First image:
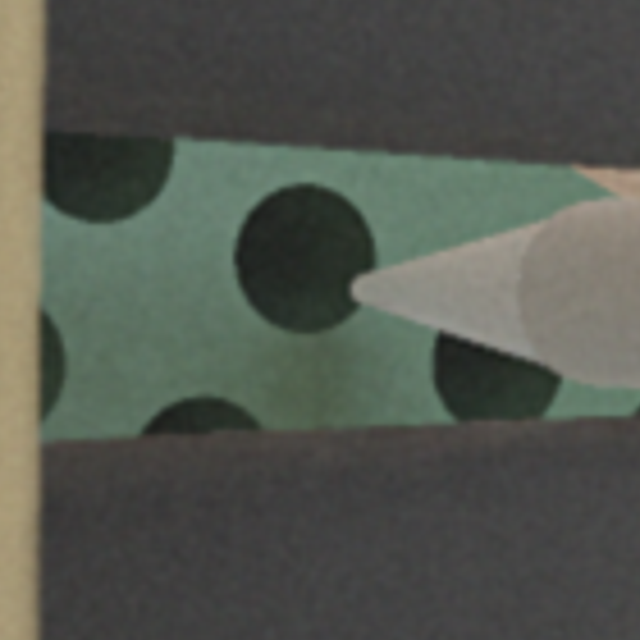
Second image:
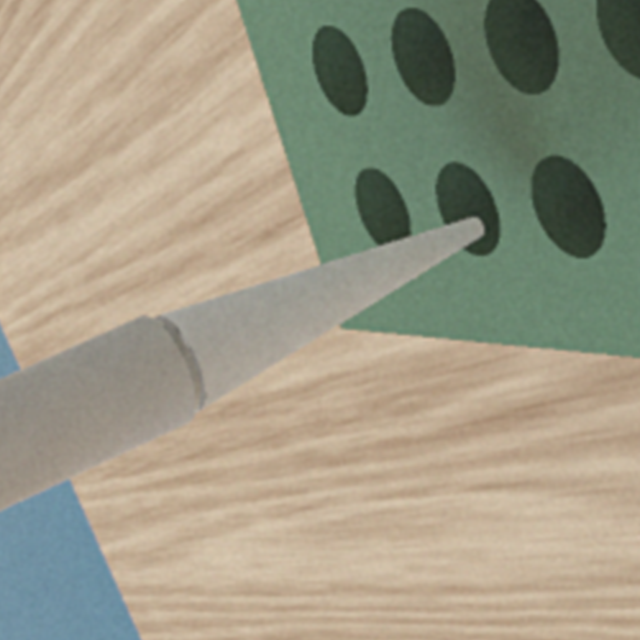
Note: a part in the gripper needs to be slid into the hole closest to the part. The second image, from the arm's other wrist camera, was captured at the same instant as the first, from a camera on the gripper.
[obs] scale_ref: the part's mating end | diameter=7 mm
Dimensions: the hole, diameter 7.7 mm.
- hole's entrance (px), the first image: (306, 258)
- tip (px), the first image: (365, 289)
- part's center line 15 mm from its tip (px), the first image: (497, 291)
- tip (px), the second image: (477, 226)
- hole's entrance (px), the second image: (567, 207)
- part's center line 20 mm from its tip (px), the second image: (230, 339)
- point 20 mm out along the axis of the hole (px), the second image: (324, 319)
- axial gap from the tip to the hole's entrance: 6 mm
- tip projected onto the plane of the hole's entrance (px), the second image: (552, 192)
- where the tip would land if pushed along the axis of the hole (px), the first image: (315, 289)

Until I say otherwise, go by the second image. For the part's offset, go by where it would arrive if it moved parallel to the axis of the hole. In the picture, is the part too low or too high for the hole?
It's too high in the picture.

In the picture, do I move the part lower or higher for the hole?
Move it lower in the picture.

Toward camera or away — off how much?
1 mm away from the camera.

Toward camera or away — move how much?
1 mm toward the camera.
